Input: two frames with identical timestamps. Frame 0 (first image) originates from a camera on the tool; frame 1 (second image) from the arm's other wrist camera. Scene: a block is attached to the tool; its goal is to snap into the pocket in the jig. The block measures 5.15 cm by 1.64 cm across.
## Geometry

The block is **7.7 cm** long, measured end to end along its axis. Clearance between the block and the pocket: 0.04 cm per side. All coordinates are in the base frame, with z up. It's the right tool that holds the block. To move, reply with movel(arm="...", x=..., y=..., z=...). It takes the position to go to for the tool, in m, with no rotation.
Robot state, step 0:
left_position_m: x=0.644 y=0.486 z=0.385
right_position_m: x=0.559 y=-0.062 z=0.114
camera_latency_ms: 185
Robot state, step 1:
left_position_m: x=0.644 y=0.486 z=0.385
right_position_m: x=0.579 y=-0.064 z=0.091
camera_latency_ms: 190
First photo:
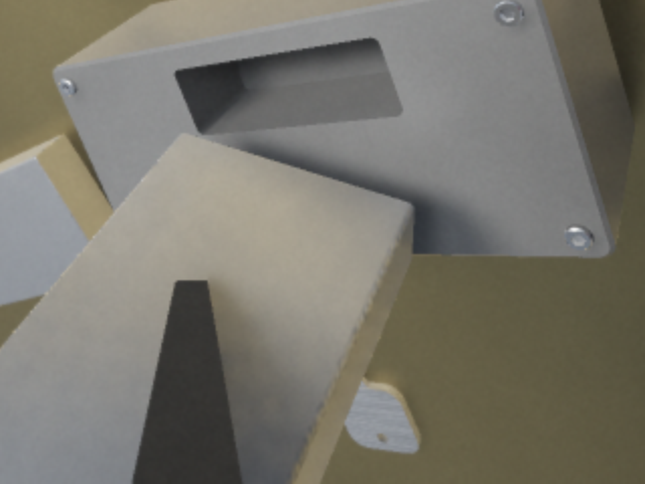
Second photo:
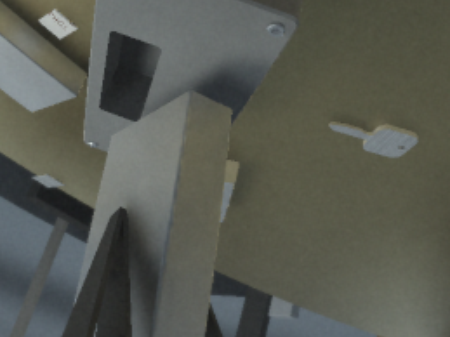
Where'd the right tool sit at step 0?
x=0.559 y=-0.062 z=0.114
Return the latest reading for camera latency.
190 ms
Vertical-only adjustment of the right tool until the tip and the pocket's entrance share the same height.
movel(arm="right", x=0.579, y=-0.064, z=0.080)
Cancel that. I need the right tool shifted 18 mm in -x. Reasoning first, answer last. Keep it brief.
Now at x=0.579 y=-0.064 z=0.091
Move by x=-0.018 y=0.000 z=0.000
x: 0.579 - 0.018 = 0.561
y: -0.064 + 0.000 = -0.064
z: 0.091 + 0.000 = 0.091
Answer: movel(arm="right", x=0.561, y=-0.064, z=0.091)
